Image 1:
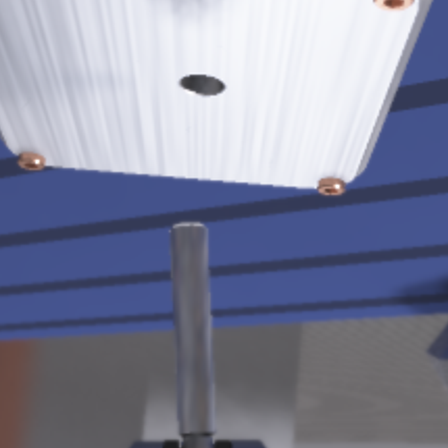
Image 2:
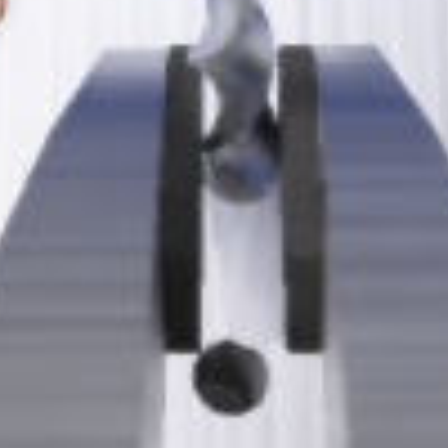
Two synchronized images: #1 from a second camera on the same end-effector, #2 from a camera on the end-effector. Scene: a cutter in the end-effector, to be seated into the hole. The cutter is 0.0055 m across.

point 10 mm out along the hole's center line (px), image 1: [195, 148]
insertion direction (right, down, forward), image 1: [0.09, -0.99, 0.14]
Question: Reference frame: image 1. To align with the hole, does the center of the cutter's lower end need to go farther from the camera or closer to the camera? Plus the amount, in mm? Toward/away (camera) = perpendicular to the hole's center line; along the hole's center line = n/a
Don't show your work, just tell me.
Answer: 0.1 mm farther
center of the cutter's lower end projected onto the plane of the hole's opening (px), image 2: [232, 378]
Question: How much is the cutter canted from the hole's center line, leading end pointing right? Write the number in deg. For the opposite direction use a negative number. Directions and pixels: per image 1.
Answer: -7.9
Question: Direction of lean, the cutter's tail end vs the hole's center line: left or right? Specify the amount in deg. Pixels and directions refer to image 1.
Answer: 7.9 degrees right
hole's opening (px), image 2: [231, 377]
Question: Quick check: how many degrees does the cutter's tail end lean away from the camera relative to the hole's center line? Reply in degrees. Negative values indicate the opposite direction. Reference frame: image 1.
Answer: 5.5
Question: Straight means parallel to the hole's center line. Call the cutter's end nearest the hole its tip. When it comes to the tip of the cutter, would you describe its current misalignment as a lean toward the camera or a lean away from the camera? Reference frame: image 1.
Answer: Toward
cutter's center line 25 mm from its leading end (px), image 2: [245, 198]
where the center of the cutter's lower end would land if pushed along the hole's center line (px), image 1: [201, 85]
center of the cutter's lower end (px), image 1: [188, 226]
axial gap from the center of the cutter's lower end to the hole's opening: 22.0 mm
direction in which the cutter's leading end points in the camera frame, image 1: [-0.04, -1.00, 0.05]
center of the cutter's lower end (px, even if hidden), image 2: [257, 317]
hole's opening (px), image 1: [201, 85]
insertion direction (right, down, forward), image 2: [-0.09, 0.37, 0.92]
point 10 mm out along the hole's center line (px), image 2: [242, 351]
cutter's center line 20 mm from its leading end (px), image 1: [194, 361]
